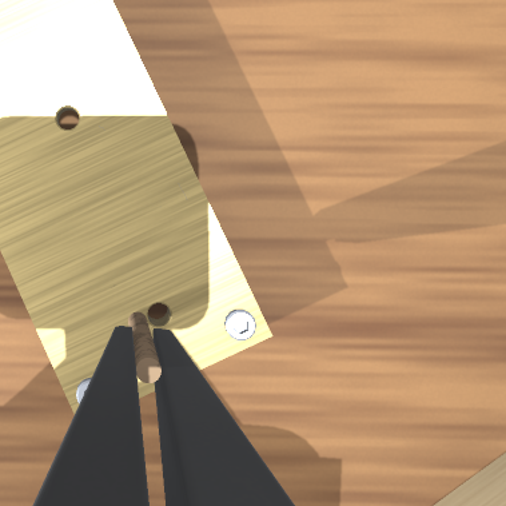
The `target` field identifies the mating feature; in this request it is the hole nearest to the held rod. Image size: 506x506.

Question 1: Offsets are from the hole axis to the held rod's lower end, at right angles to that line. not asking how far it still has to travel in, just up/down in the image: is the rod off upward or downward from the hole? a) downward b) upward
a
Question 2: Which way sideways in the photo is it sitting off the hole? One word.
left
